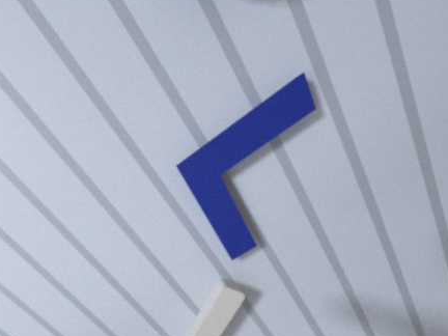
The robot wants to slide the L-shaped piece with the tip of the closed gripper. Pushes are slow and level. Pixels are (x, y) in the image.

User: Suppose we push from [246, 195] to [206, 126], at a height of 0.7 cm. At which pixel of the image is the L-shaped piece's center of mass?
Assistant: [234, 174]

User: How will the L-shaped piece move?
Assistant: It slides along with almost no turn.
